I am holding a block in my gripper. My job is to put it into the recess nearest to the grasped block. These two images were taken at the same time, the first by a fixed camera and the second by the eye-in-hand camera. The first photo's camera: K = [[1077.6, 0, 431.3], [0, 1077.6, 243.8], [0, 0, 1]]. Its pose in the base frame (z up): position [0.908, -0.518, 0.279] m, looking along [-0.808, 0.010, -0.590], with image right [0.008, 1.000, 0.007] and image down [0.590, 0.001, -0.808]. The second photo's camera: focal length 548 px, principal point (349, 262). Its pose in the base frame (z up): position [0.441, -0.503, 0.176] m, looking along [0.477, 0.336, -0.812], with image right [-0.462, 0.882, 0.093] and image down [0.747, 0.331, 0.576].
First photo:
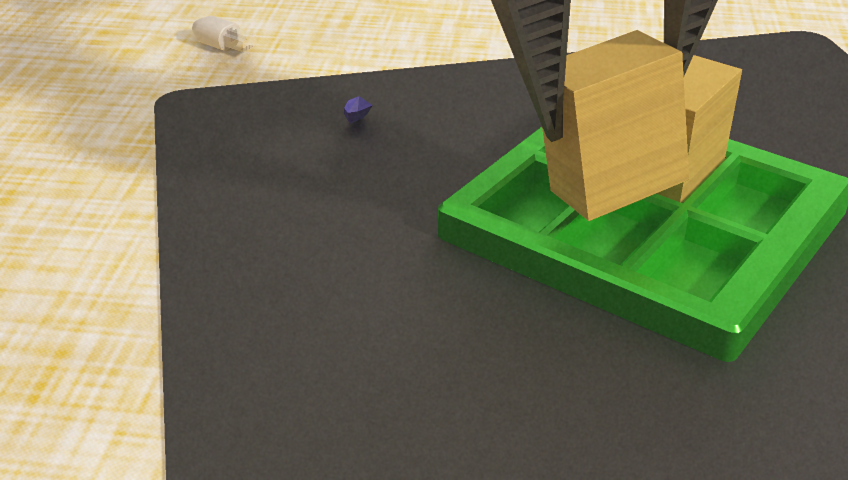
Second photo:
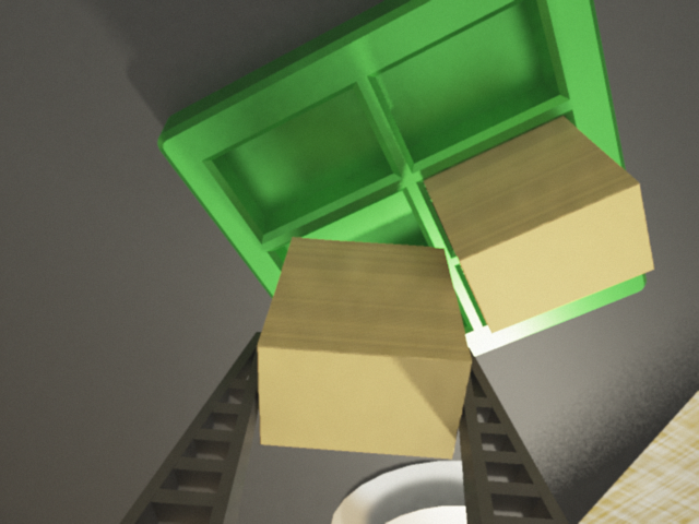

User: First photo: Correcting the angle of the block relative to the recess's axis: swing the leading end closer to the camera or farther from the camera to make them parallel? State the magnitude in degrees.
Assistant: Farther, 1°
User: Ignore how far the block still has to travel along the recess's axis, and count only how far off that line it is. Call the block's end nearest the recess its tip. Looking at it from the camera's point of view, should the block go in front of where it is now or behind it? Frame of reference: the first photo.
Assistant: front
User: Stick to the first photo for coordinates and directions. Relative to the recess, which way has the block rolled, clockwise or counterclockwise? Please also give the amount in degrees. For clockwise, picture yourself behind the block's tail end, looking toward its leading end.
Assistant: Clockwise, 29°
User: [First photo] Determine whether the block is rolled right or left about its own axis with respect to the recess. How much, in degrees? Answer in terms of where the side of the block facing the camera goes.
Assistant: Left, 29°
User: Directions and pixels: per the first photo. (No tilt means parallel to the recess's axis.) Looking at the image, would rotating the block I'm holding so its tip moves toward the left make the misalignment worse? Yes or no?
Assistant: No
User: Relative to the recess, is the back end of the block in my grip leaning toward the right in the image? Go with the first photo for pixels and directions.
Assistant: No
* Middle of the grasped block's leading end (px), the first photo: (619, 185)
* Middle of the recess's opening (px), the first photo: (614, 220)
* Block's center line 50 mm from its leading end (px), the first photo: (608, 77)
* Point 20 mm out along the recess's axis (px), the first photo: (619, 181)
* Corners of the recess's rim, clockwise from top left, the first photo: (553, 234), (609, 183), (673, 207), (619, 261)
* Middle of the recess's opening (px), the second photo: (356, 257)
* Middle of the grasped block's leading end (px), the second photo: (364, 283)
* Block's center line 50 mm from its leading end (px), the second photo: (360, 384)
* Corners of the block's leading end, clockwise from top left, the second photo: (292, 236), (444, 247), (432, 327), (291, 317)
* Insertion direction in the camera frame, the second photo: [-0.09, -0.58, 0.81]
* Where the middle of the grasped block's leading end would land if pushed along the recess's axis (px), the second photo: (359, 254)
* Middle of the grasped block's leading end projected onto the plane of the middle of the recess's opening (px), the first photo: (614, 219)
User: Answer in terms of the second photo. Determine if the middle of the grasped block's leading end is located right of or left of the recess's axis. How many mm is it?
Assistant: Right, 1.1 mm
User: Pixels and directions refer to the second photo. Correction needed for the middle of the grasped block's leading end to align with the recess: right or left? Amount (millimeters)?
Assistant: Left, 1.1 mm
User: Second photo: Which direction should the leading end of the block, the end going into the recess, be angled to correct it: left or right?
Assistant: left
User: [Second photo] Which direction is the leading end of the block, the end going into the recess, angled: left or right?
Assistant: right
